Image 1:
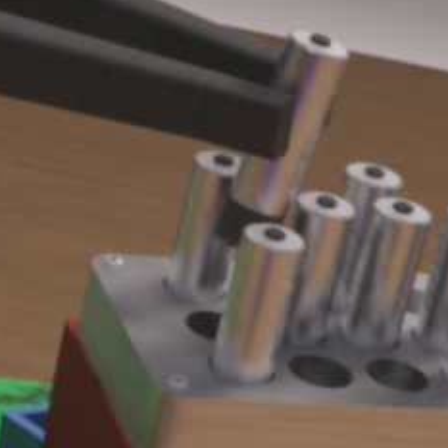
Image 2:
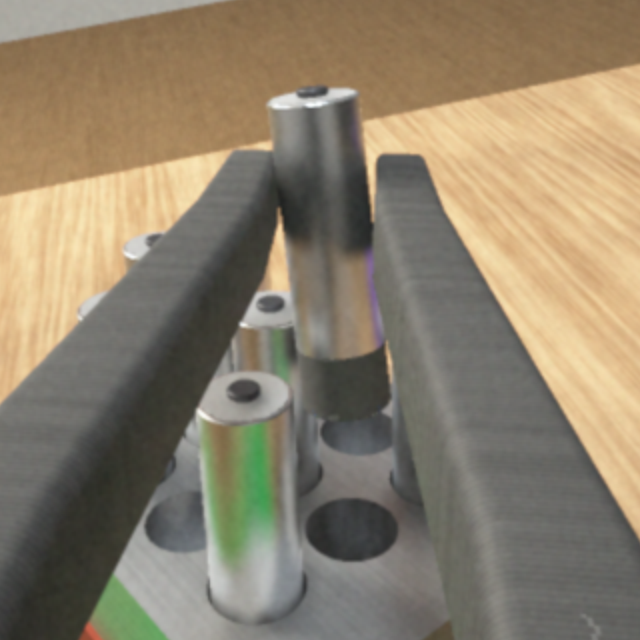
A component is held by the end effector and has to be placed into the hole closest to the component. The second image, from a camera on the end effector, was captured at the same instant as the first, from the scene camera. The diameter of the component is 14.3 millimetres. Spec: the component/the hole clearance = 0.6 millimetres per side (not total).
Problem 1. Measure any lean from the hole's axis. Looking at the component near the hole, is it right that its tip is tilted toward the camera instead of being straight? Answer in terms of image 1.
Yes
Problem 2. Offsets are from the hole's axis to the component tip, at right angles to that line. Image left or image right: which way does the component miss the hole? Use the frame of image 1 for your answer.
Image right
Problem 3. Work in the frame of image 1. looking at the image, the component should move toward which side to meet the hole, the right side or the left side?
the left side
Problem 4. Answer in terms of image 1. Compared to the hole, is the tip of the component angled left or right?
Left.
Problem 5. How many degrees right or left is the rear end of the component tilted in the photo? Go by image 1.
7° right.
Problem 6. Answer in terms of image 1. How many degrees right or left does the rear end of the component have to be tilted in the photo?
7° left.
